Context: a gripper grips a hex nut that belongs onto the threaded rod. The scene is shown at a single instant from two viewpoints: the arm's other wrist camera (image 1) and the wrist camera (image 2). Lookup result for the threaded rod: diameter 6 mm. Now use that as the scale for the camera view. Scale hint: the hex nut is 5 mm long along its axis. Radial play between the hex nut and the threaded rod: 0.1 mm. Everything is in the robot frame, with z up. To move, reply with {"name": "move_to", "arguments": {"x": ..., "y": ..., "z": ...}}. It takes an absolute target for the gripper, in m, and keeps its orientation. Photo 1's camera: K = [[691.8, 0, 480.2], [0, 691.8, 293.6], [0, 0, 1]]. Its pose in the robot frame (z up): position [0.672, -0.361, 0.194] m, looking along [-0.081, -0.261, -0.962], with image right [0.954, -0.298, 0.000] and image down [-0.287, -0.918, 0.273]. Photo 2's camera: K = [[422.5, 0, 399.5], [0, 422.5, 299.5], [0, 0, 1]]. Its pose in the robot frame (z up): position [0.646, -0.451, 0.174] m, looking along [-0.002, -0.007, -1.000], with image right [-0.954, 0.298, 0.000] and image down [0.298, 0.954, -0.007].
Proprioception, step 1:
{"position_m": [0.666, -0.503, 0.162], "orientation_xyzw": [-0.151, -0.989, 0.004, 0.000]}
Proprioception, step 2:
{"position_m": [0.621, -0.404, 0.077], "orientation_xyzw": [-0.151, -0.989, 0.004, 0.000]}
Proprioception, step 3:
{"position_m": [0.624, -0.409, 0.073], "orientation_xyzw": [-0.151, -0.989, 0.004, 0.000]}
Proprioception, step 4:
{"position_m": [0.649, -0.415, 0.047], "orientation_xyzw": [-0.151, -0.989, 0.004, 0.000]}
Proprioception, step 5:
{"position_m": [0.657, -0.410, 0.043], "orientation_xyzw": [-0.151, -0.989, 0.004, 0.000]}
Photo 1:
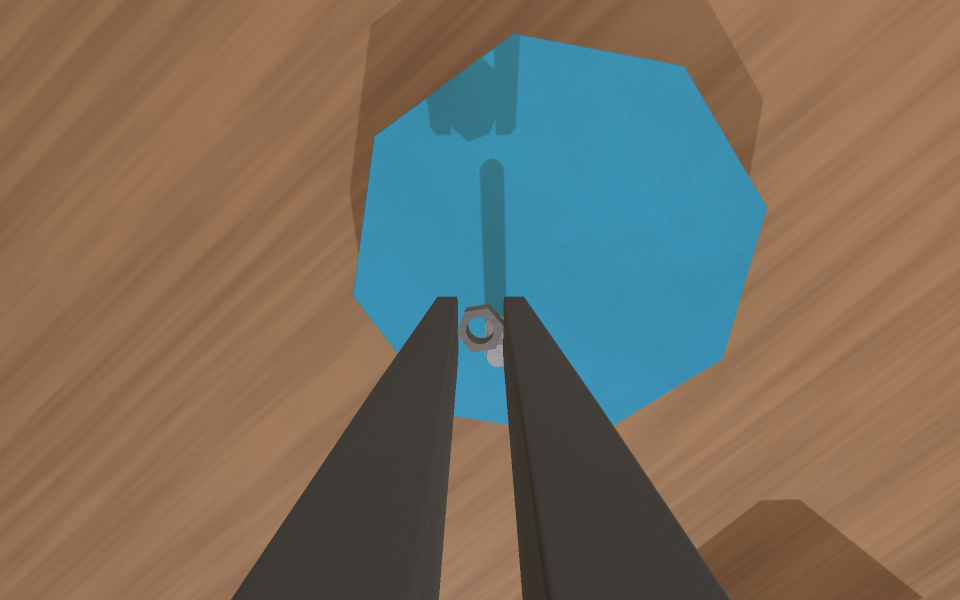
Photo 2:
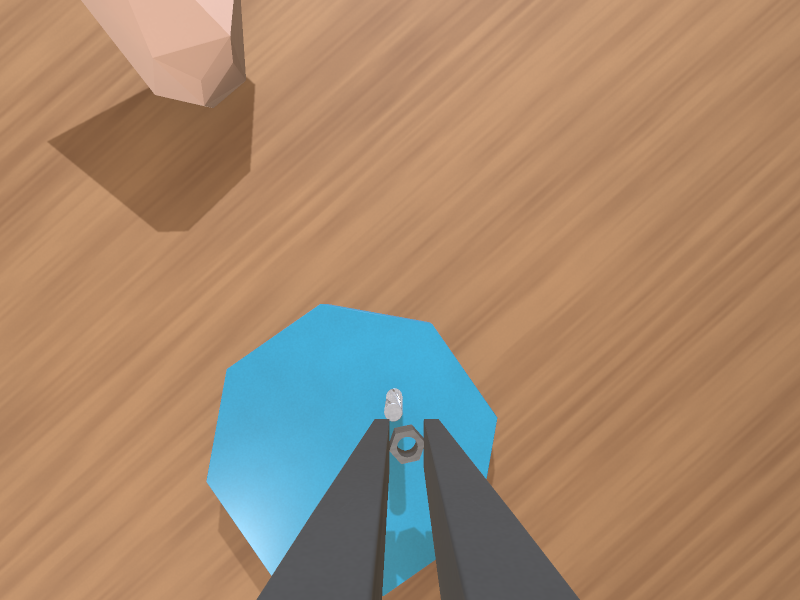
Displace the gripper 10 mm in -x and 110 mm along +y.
{"name": "move_to", "arguments": {"x": 0.647, "y": -0.300, "z": 0.043}}
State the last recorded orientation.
[-0.151, -0.989, 0.004, 0.000]
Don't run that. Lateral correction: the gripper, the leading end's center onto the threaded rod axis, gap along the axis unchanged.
{"name": "move_to", "arguments": {"x": 0.658, "y": -0.419, "z": 0.043}}
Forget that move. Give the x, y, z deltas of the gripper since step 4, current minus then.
[0.008, 0.005, -0.004]
